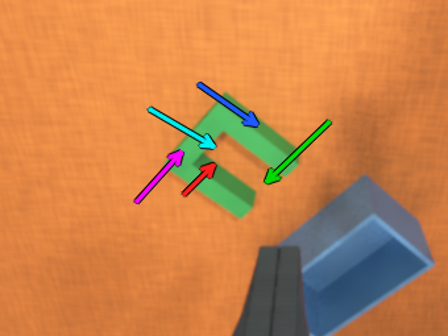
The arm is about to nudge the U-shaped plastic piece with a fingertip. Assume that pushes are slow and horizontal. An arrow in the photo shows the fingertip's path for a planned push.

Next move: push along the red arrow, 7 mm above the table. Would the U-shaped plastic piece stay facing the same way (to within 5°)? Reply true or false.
true
